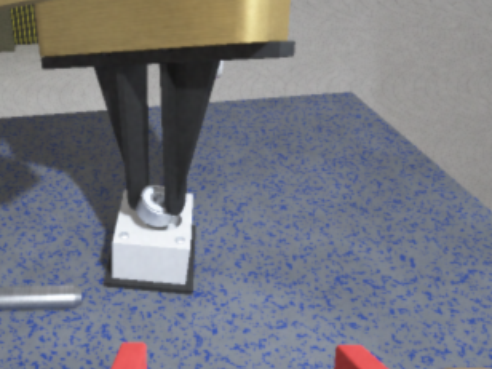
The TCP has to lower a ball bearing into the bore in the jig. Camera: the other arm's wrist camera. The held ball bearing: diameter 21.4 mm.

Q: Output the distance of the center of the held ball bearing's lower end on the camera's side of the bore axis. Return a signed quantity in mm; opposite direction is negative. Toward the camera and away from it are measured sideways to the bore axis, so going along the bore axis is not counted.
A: +4

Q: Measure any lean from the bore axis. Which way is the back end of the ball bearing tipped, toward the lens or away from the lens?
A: Toward the lens

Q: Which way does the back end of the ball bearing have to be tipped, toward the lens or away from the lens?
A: Away from the lens

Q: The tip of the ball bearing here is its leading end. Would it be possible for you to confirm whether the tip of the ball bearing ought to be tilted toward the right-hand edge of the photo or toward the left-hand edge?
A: It ought to be tilted toward the right-hand edge.

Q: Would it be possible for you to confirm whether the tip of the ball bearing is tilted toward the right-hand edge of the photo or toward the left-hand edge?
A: It is tilted toward the left-hand edge.
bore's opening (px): (162, 219)
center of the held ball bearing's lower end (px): (154, 211)
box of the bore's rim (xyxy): [143, 207, 182, 231]
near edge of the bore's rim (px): (161, 230)
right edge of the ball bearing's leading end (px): (172, 216)
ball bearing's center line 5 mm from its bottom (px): (157, 205)
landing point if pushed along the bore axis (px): (153, 223)
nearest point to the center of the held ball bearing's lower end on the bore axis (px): (163, 207)
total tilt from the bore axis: 17°
